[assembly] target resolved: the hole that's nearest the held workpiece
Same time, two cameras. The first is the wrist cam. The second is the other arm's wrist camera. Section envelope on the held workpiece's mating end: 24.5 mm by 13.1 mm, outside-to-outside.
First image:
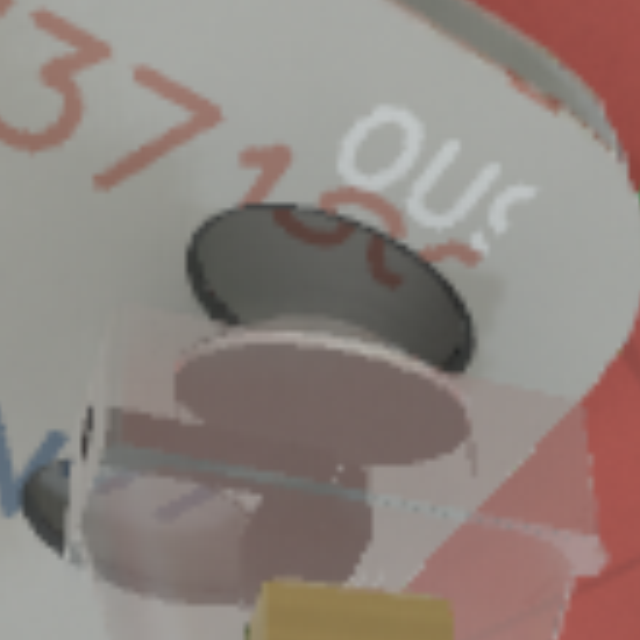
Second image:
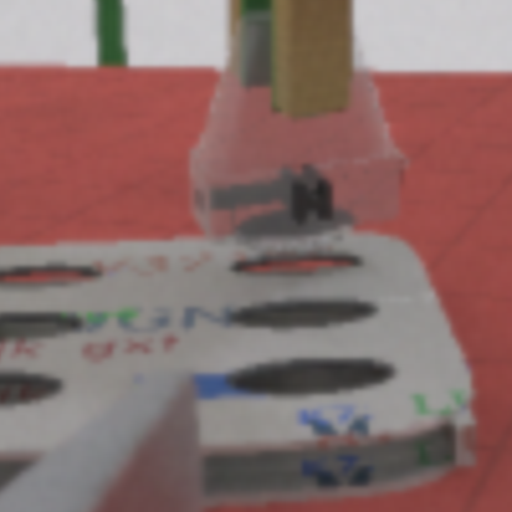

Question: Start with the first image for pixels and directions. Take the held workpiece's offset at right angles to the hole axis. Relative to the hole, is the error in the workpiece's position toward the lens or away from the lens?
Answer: Away from the lens

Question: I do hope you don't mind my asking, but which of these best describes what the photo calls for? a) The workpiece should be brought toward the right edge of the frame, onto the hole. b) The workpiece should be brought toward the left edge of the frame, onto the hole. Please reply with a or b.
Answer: a

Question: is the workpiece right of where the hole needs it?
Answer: no

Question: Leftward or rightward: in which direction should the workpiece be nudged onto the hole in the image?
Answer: Rightward

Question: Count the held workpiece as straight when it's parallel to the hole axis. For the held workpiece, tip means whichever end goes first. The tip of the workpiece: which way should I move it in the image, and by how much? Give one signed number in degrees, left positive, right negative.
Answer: 5°

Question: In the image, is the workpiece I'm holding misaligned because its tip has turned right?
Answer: Yes

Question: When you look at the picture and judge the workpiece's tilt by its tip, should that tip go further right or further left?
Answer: The tip should go further left.

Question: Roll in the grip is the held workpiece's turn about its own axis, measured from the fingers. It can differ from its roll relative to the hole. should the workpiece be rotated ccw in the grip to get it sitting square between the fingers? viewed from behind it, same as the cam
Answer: yes

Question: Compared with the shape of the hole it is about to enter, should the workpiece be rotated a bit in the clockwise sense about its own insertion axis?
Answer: Yes

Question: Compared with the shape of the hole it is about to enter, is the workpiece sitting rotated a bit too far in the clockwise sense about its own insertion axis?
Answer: No

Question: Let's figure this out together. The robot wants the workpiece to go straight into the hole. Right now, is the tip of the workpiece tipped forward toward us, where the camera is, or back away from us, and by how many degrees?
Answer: Forward toward us, 9 degrees.
